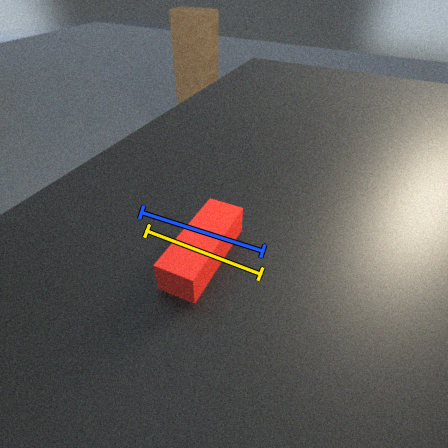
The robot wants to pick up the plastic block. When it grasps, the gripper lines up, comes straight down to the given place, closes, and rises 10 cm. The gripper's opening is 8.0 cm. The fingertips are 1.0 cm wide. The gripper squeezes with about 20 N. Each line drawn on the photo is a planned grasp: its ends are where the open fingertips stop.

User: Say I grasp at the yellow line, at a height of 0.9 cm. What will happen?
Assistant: It's held firmly, and lifts cleanly.
